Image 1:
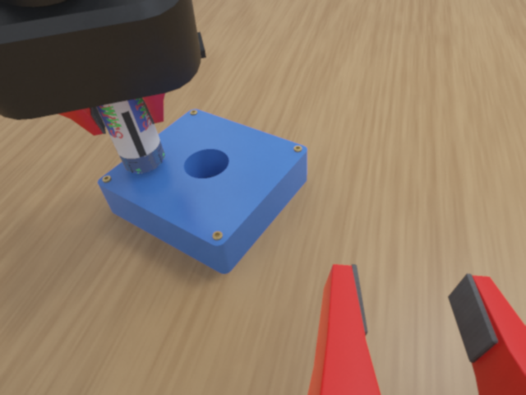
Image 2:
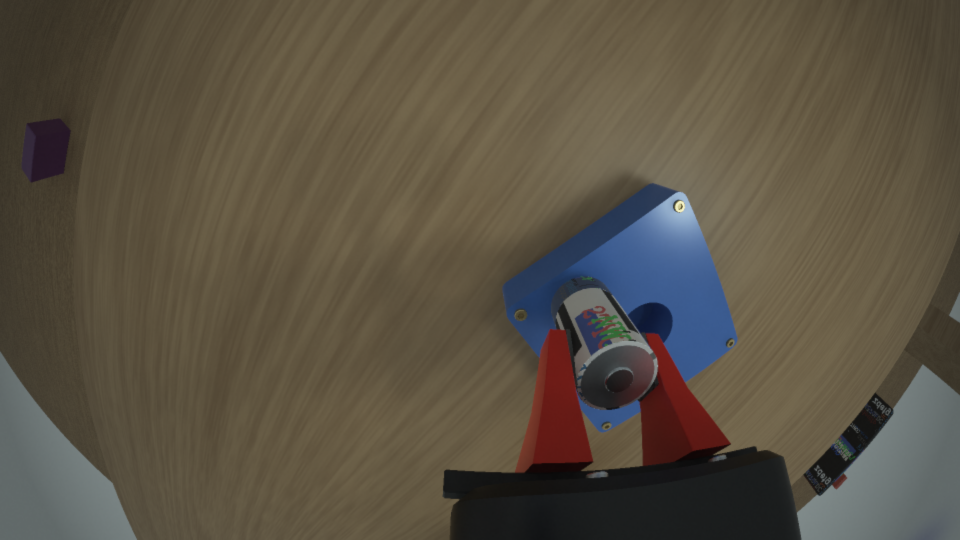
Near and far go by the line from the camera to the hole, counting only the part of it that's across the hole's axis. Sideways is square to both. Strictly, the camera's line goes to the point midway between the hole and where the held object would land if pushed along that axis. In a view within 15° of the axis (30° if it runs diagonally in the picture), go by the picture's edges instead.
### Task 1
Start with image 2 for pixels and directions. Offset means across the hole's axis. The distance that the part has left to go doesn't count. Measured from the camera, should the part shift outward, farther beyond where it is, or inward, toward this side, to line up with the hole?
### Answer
Outward
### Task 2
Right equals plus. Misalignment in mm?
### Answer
-17 mm
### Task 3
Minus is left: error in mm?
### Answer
-17 mm
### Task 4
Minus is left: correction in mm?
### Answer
17 mm
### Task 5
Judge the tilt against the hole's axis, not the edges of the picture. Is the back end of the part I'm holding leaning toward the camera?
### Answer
Yes.
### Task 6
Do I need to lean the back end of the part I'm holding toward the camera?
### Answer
No.
